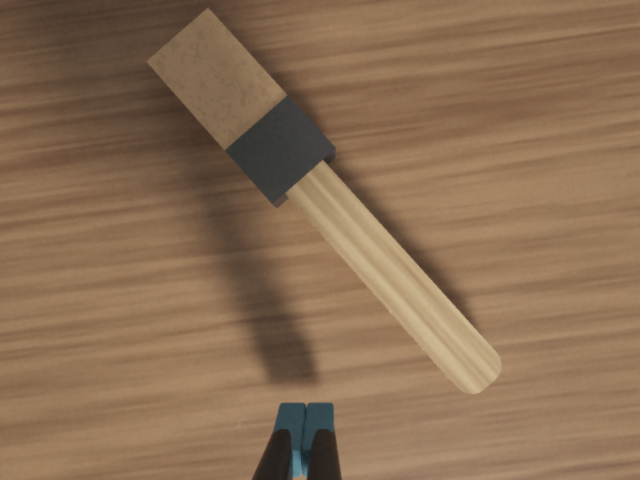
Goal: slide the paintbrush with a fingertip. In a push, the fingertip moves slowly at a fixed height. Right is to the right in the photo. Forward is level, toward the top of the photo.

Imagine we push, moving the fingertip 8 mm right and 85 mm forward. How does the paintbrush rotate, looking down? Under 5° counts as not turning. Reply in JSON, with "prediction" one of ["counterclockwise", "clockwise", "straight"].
{"prediction": "counterclockwise"}

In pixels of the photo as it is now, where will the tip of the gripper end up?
[328, 177]

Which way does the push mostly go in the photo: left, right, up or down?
up

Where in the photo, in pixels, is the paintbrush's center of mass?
[311, 186]

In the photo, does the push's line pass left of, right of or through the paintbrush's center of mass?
Right of it

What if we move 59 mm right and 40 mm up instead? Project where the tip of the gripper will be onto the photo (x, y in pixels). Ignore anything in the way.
[529, 477]

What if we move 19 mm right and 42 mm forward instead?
[360, 296]

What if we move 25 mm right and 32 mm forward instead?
[377, 324]
